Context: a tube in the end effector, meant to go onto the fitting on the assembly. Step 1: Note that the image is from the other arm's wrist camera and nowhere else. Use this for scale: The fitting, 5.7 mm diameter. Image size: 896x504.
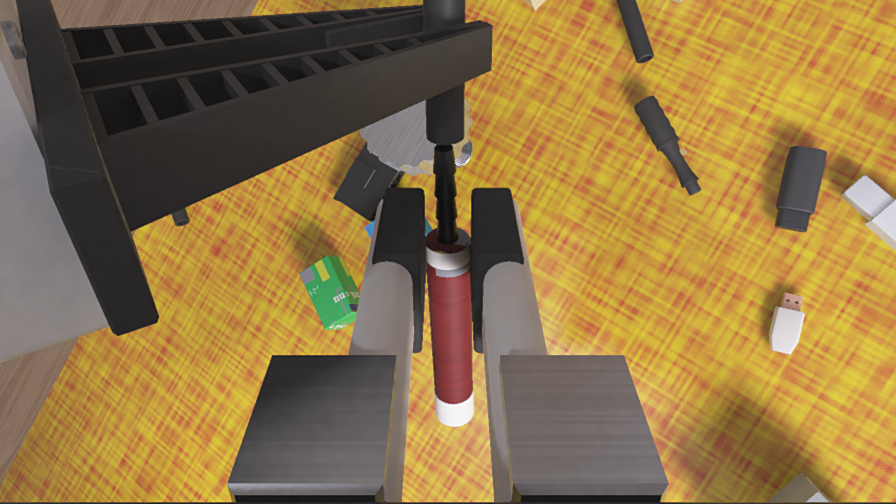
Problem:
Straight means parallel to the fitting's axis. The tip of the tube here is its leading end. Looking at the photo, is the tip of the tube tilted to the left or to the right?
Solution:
To the left.

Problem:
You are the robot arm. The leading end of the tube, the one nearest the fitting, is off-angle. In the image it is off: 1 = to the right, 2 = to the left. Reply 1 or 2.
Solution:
2

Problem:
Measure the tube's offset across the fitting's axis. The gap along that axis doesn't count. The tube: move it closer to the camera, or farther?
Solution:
Closer

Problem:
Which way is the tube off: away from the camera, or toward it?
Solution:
away

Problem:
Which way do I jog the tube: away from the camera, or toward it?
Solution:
toward

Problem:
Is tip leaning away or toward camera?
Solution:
toward

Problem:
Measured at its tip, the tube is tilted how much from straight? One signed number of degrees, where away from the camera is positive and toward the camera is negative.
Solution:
-5°

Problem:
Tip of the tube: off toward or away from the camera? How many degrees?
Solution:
Toward, 5°
